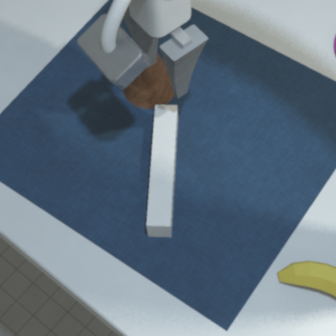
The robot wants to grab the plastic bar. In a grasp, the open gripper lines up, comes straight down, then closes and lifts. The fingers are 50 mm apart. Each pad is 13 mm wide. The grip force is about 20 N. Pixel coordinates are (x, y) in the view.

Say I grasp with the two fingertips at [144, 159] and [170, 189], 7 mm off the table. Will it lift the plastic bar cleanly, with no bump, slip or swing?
No
